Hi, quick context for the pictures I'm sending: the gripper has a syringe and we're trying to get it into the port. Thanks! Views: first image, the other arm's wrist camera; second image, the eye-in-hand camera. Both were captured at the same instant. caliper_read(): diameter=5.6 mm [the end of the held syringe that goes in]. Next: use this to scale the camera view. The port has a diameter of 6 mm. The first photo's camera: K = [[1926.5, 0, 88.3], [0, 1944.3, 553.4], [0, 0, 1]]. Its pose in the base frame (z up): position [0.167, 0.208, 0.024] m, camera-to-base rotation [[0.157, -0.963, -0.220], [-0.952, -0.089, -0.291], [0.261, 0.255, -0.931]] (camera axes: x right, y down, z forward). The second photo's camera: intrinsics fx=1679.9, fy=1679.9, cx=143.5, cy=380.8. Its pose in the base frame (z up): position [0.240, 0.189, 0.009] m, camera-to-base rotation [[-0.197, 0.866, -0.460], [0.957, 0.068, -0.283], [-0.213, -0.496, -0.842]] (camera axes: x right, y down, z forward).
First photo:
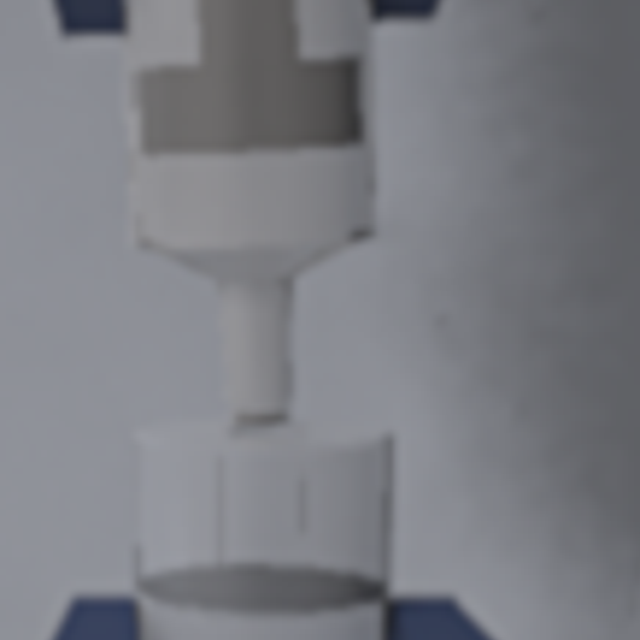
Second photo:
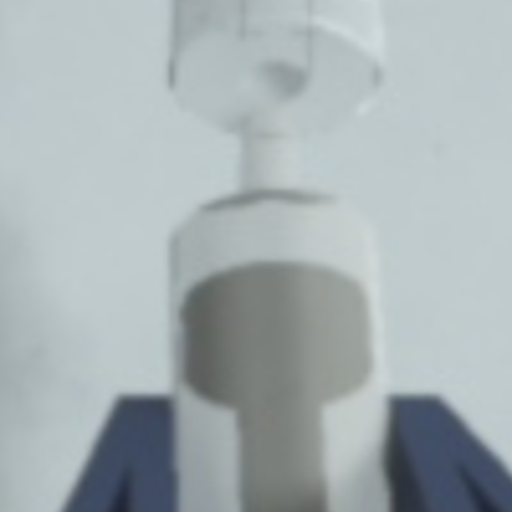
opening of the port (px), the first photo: (263, 431)
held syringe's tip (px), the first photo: (259, 418)
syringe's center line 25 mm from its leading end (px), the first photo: (249, 71)
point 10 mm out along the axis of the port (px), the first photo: (266, 290)
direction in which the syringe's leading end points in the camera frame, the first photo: [0.05, 0.97, 0.22]
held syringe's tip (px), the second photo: (264, 122)
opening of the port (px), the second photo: (274, 82)
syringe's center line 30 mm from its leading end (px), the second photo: (279, 418)
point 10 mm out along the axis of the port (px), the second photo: (272, 179)
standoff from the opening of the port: 0.0003 m
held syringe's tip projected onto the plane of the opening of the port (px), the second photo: (264, 119)
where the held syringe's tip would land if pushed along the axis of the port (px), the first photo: (259, 422)
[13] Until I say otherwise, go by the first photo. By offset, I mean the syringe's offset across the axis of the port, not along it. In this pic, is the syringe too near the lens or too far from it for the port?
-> Too far
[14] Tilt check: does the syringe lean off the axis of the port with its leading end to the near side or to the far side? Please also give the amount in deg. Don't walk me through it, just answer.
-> far side, 3.1°
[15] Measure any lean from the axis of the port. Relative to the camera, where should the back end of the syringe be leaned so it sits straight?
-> Away from the camera
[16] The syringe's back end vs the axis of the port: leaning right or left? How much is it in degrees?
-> left, 2.5°
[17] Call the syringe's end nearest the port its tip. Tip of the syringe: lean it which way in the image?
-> Left
